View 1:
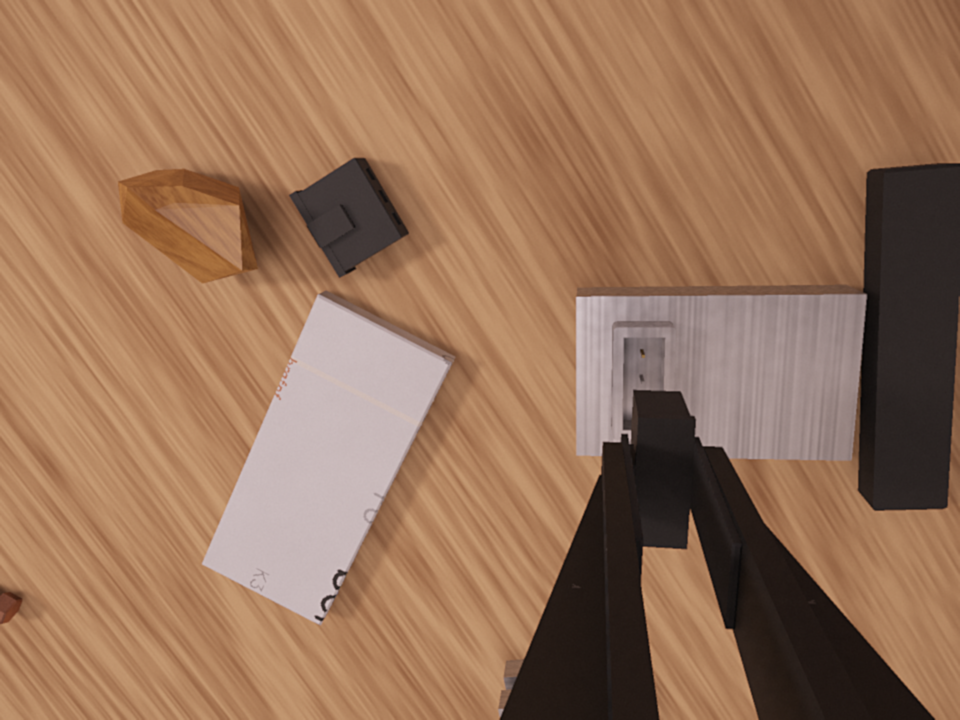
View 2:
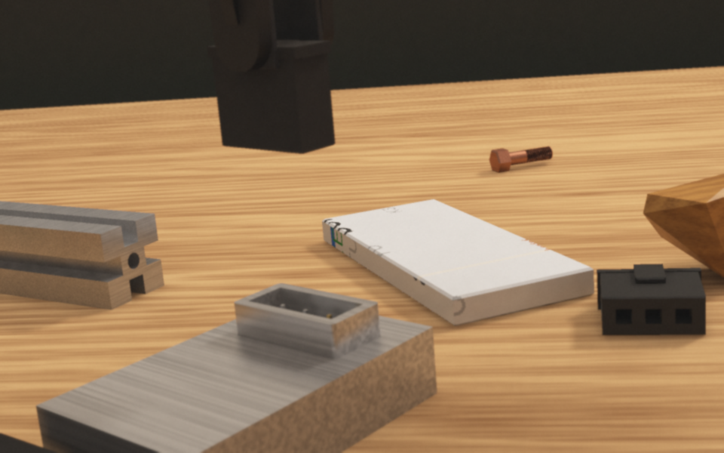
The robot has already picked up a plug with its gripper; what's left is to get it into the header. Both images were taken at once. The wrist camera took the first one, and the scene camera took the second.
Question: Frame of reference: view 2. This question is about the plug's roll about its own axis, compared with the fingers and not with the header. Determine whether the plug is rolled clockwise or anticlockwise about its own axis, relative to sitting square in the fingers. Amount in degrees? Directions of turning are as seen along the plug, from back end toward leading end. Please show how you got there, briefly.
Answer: Across its leading end, its midline runs from x=260, y=150 to x=294, y=141
Square in the fingers, that would run from x=260, y=150 to x=294, y=141
So it's rolled about 0°
=> 0°
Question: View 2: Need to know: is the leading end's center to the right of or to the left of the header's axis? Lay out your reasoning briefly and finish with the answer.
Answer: Leading end at x=277, y=146, header at x=304, y=302
Gap along the axis ≈ 29.8 mm
Pushed straight in, it lands at x=293, y=300
Its miss has a component of 10.6 px to the left
Scale that way ≈ 5.3 px/mm
Offset = 10.6 / 5.3 = 2.0 mm
=> left
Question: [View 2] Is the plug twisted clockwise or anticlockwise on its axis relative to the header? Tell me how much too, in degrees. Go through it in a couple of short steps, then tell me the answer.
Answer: Across its leading end, its midline runs from x=260, y=150 to x=294, y=141
Matched to the header, that would run from x=261, y=150 to x=293, y=141
So it's rolled about 2° clockwise
=> clockwise, 2°
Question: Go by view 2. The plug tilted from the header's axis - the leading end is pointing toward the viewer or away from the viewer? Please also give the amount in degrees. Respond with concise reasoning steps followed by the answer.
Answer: Leading end at x=277, y=146
10 mm back along its center line: x=272, y=91
If it were straight, that would be at x=272, y=91
The difference has a component of 0.0 px away from the viewer
At about 0.73 px/mm, that's 0.0 / 0.73 = 0.0 mm
Its back end leans asin(0.0 / 10) = 0° that way
=> 0°
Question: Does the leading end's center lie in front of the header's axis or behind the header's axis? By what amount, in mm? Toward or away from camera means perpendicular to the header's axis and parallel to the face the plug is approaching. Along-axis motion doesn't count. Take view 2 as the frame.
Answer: behind, 2.1 mm
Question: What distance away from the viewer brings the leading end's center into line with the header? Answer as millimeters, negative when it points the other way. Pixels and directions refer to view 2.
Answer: -2.1
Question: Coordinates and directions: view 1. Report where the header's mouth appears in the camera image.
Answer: x=643, y=384
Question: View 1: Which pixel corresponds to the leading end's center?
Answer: x=653, y=444
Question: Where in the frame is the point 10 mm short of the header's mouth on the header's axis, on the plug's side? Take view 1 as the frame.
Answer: x=646, y=398
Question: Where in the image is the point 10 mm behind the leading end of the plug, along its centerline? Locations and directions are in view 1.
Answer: x=658, y=464
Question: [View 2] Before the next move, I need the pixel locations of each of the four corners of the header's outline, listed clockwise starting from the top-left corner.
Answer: x=248, y=301, x=280, y=287, x=363, y=304, x=331, y=319
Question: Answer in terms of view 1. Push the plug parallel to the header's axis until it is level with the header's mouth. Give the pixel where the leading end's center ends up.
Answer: x=642, y=397
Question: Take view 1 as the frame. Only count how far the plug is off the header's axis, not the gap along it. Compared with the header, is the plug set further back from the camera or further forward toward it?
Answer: Further back
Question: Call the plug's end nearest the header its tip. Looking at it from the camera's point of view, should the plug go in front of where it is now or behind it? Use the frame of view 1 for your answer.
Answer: front
